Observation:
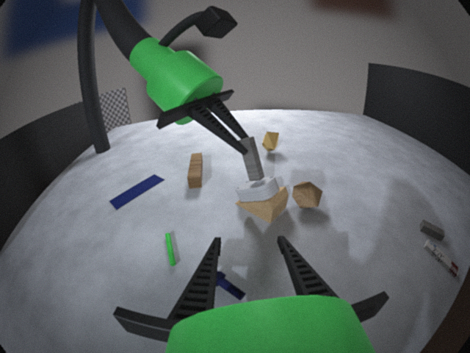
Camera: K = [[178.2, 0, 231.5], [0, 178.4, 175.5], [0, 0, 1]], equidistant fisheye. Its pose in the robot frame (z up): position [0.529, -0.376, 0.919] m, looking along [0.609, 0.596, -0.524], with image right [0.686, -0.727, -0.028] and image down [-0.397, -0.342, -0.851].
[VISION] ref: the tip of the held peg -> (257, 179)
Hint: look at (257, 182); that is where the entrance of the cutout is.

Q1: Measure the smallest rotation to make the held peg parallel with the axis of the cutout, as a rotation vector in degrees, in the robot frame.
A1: [-8, -2, 1]
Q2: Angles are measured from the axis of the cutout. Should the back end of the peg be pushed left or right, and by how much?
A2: Left, 7.3°
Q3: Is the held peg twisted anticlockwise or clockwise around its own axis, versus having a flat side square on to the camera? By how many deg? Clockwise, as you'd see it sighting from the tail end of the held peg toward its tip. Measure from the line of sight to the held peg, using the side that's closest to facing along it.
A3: Hard to tell from this view: probably between 48.0 deg clockwise and 11.0 deg clockwise. A closer look or another angle would help.
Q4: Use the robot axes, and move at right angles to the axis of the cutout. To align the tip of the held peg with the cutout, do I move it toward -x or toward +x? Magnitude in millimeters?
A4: -x, 1 mm
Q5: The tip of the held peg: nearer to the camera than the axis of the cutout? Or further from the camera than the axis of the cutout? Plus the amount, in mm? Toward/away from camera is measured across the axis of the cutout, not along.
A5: Hard to tell from this view: probably between 4 mm nearer and 17 mm further. I'd look again from closer, or from another side.
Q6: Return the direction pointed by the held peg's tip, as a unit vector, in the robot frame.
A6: [-0.05, -0.40, -0.92]
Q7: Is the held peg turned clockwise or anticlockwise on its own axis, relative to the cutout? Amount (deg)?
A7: Can't tell exactly from this view: probably between 5.0 deg clockwise and 33.0 deg anticlockwise. A closer look or another angle would help.
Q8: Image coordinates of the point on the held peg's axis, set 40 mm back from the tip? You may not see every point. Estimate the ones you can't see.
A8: (247, 145)
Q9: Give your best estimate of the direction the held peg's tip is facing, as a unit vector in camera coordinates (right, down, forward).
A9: [0.28, 0.93, 0.22]
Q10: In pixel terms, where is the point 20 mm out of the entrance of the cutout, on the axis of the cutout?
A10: (251, 166)
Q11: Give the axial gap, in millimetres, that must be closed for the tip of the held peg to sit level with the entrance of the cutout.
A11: 4 mm
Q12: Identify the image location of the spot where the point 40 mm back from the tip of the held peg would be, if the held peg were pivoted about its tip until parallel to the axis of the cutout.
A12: (243, 146)
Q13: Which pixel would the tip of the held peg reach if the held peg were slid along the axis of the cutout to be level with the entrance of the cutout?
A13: (258, 182)
